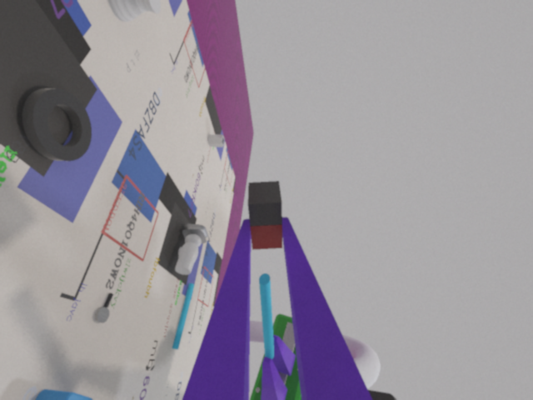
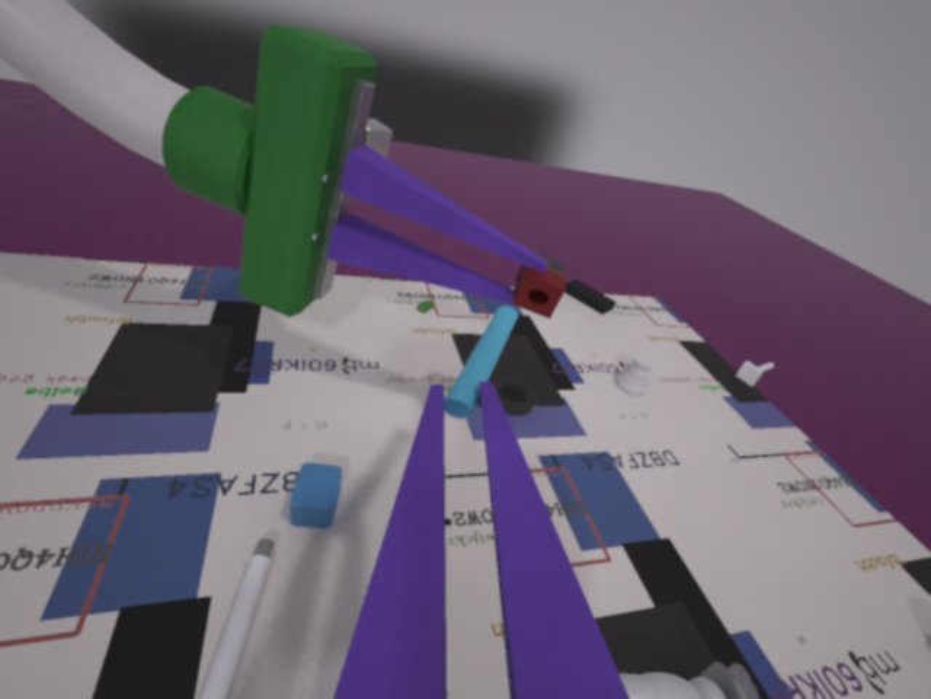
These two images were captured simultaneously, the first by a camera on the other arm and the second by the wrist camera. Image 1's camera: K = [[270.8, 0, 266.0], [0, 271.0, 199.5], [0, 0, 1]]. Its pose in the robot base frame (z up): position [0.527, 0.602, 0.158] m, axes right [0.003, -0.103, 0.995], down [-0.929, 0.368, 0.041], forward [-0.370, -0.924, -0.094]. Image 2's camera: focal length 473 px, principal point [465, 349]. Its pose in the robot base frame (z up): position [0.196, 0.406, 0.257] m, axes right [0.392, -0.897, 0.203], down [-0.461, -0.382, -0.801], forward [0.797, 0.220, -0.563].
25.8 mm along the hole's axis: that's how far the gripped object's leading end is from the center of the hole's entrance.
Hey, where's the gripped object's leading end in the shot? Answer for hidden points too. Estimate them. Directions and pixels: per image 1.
[264, 278]

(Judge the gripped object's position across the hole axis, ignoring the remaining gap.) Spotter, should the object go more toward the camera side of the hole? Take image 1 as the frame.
No

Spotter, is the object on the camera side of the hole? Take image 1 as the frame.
Yes

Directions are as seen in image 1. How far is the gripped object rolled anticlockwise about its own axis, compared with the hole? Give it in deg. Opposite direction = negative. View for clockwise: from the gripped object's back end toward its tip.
10

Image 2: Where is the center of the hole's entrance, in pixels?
[538, 297]

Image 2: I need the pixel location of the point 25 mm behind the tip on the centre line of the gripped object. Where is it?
[495, 335]

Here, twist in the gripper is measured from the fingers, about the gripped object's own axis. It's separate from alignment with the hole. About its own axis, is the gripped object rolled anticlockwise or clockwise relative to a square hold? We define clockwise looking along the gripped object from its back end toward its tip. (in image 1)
Clockwise

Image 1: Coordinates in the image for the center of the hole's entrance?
[266, 236]

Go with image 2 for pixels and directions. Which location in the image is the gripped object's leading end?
[507, 313]

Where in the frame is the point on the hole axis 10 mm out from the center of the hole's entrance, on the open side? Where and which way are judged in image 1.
[267, 246]

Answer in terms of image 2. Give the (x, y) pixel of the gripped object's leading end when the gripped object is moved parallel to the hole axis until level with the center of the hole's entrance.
[510, 291]

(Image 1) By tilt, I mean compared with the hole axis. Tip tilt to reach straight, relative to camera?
9° toward the camera.

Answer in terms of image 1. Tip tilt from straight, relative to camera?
9° away from the camera.

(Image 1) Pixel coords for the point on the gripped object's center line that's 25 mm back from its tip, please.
[266, 304]

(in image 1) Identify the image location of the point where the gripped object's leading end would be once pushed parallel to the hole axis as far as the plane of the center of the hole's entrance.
[262, 253]

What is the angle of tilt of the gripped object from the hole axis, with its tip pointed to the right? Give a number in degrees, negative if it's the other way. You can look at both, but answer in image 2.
8

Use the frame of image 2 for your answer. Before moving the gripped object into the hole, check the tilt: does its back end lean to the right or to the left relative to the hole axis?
Left
